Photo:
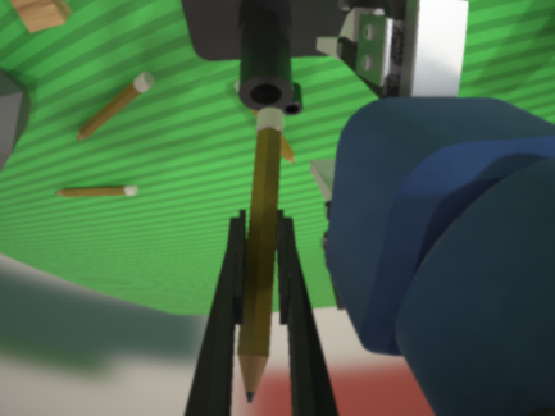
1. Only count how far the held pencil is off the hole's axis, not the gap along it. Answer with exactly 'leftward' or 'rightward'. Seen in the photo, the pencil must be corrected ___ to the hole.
leftward

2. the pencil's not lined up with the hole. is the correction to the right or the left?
to the left

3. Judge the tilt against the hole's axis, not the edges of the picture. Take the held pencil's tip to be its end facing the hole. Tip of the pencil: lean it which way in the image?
Left

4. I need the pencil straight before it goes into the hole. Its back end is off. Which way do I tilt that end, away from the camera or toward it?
Away from the camera.

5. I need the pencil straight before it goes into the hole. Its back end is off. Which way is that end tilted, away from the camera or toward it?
Toward the camera.

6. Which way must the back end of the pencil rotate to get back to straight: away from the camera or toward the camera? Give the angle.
Away from the camera, 2°
